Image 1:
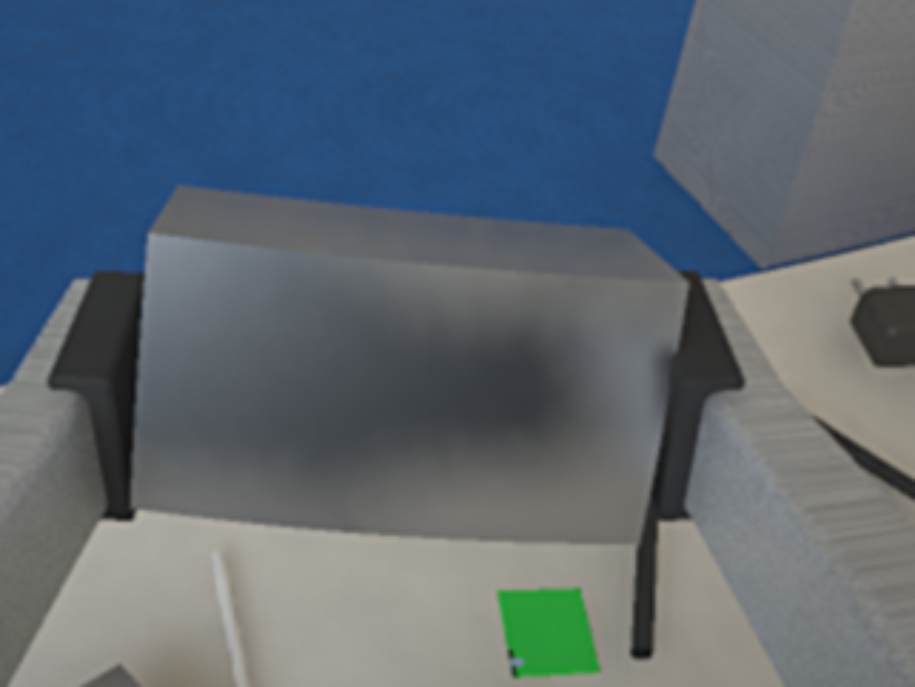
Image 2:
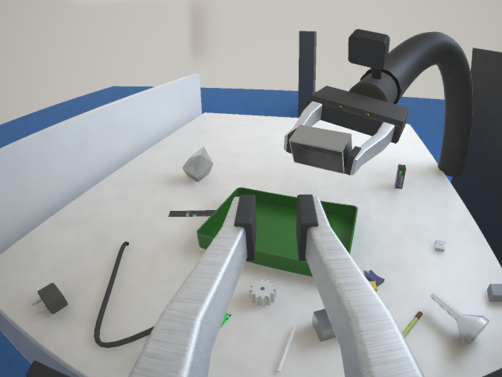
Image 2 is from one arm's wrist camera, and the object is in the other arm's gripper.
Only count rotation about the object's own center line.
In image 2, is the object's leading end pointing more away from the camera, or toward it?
Toward
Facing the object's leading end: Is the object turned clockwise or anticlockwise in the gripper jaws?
Anticlockwise
